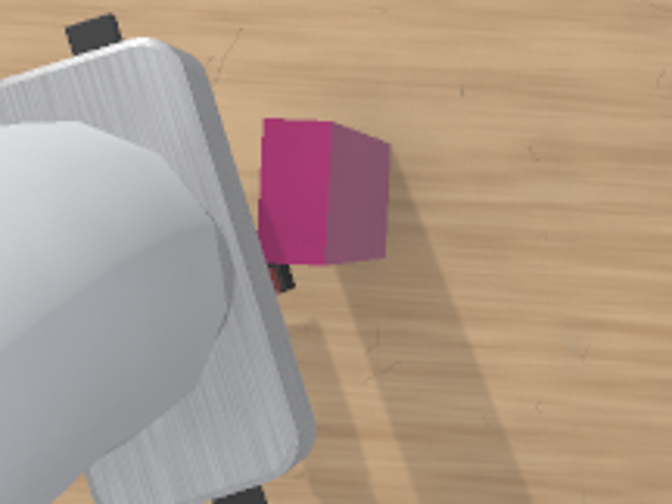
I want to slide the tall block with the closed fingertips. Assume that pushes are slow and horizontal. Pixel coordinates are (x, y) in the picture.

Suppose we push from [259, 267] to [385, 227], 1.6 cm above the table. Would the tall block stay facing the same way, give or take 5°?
No.
